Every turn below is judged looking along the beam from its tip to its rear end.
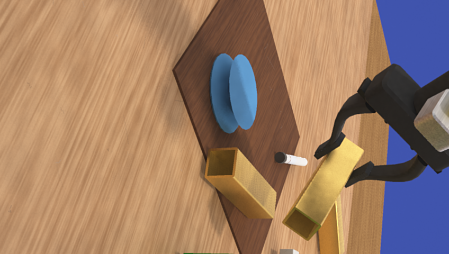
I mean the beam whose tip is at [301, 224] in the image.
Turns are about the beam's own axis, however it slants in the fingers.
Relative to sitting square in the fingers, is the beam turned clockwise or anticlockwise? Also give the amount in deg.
anticlockwise, 15°
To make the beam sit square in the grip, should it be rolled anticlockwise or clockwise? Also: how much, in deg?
clockwise, 15°
